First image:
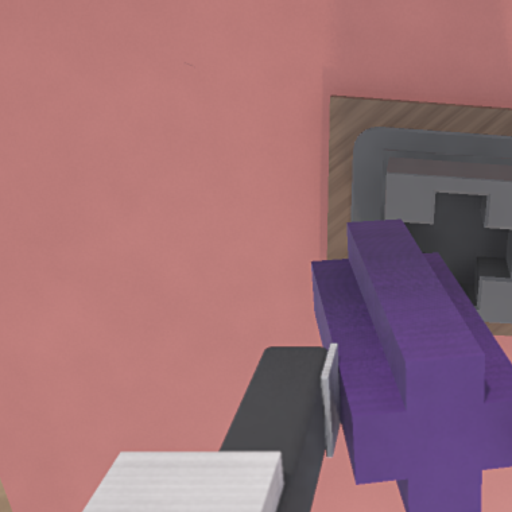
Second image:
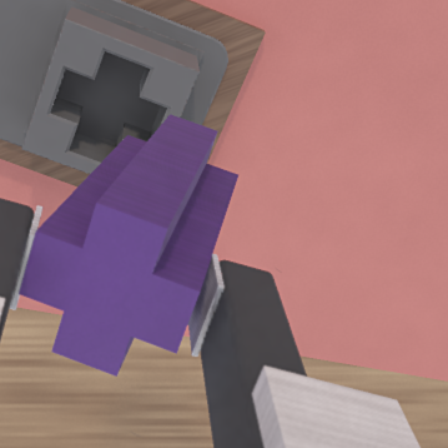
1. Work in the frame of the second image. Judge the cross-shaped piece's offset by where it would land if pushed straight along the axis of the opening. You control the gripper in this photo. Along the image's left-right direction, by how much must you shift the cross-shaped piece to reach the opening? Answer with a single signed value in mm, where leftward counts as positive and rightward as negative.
+22.1 mm
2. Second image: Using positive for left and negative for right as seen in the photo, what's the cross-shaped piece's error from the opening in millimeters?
-22.1 mm
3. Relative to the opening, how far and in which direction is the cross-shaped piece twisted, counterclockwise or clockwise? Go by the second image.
It's twisted 4° counterclockwise.
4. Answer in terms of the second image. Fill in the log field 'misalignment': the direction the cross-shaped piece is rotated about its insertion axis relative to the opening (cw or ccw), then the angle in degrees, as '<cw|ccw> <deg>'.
ccw 4
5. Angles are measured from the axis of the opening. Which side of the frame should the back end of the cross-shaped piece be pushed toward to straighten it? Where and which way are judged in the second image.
Right
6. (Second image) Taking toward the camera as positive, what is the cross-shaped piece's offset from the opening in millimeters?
-8.4 mm
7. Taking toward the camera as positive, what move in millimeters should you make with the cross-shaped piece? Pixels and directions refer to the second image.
8.4 mm
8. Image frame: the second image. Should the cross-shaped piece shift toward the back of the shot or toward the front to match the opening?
Toward the front
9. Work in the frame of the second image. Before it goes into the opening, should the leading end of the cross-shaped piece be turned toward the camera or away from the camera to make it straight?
toward
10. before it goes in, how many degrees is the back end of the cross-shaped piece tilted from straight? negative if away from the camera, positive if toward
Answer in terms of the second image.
+4°
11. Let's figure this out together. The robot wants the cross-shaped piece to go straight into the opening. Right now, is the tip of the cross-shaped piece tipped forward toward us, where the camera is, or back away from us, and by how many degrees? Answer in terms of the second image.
Back away from us, 4 degrees.
